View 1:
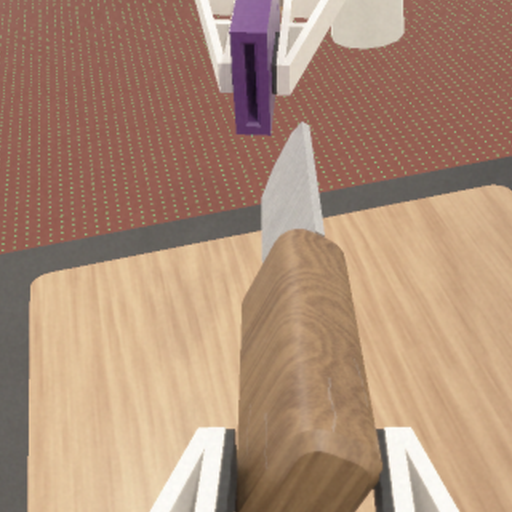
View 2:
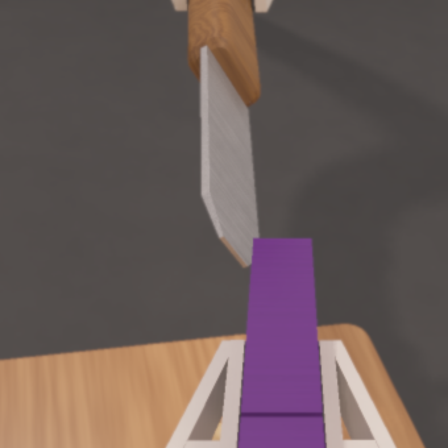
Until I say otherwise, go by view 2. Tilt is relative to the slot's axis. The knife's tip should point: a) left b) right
a
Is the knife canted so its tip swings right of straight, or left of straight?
Right
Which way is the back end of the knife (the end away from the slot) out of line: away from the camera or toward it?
Toward it
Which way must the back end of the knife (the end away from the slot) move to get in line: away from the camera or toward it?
Away from the camera
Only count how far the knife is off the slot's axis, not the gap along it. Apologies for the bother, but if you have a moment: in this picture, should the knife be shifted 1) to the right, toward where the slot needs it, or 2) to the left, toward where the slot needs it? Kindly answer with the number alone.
1
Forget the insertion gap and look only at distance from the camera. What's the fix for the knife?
Move it toward the camera.
